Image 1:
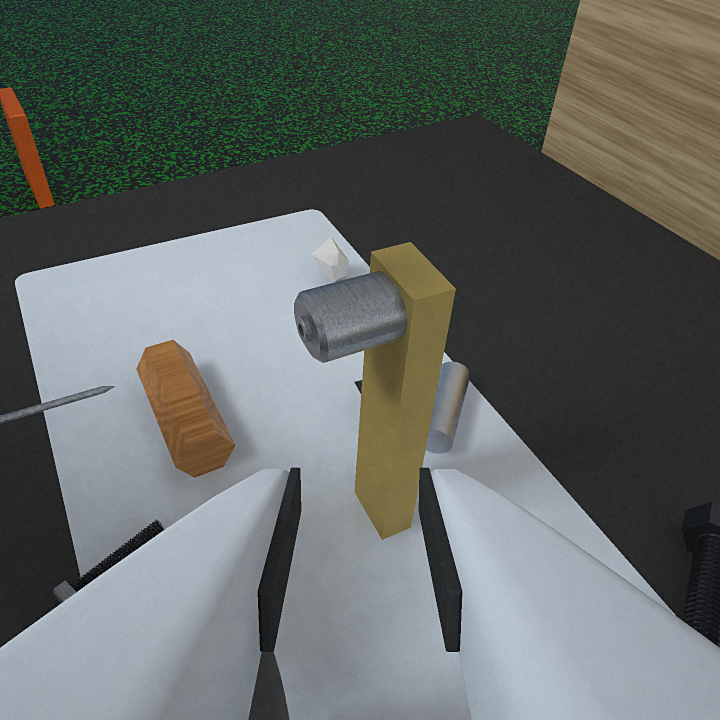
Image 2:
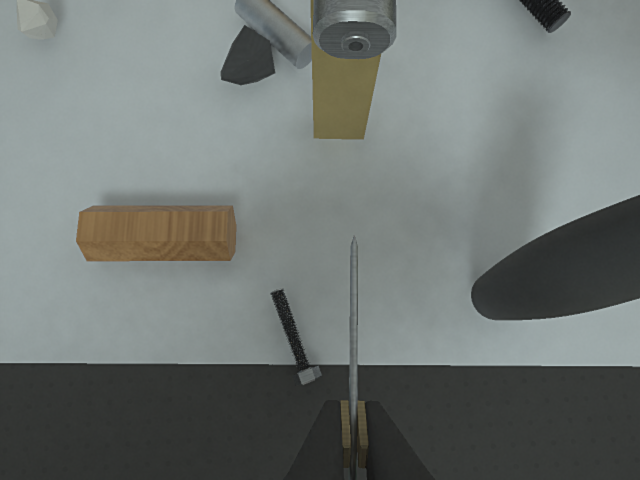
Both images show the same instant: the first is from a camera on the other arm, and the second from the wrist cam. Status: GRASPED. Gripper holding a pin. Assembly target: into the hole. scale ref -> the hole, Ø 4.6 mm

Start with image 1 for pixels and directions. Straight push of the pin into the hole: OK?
Yes. It's lined up and straight, so push it straight in.

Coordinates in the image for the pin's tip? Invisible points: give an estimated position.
(114, 386)

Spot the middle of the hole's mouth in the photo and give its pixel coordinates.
(301, 330)

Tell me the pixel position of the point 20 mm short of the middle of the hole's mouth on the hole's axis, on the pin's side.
(242, 347)

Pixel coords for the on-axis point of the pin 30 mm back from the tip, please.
(3, 418)

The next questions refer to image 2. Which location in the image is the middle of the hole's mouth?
(355, 46)

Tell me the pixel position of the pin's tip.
(354, 235)

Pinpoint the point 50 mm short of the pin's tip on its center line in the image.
(353, 425)

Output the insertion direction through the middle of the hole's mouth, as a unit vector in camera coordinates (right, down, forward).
[0.02, -0.97, 0.23]

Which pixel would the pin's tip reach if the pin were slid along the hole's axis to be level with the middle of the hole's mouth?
(355, 48)

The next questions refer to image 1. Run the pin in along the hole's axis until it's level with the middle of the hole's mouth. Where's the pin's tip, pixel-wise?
(301, 332)
